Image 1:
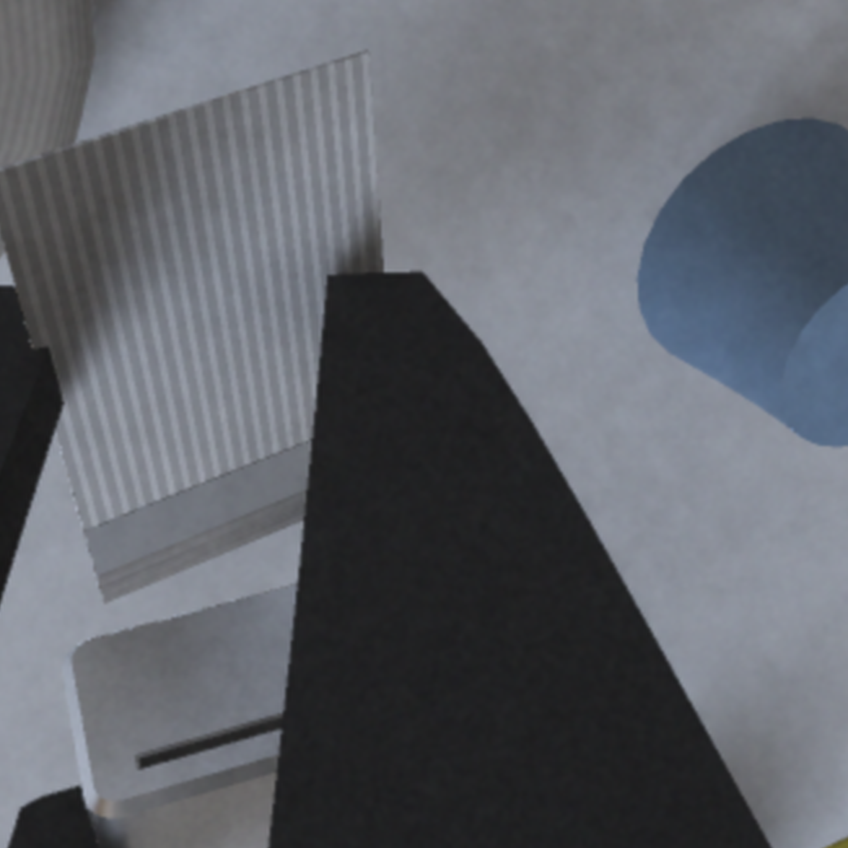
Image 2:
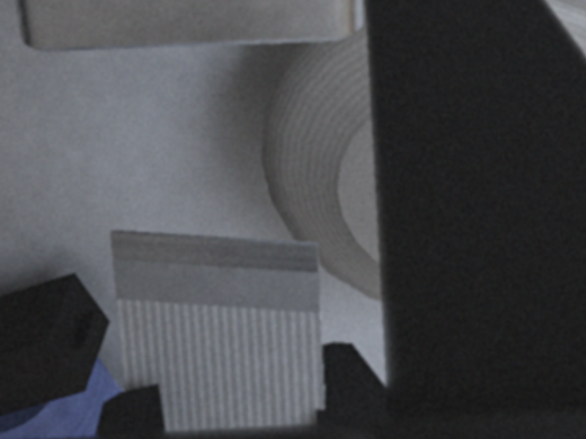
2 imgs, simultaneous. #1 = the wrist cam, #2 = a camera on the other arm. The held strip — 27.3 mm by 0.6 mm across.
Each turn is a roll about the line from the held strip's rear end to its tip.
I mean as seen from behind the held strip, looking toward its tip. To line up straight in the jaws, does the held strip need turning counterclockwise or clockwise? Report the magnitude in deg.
Clockwise, 26°

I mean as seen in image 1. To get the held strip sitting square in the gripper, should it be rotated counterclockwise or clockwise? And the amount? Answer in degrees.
Clockwise, 26°

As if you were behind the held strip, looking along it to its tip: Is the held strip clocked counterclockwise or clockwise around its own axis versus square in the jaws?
Counterclockwise

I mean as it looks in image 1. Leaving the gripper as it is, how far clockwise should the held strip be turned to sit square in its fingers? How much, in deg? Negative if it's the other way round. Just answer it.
26
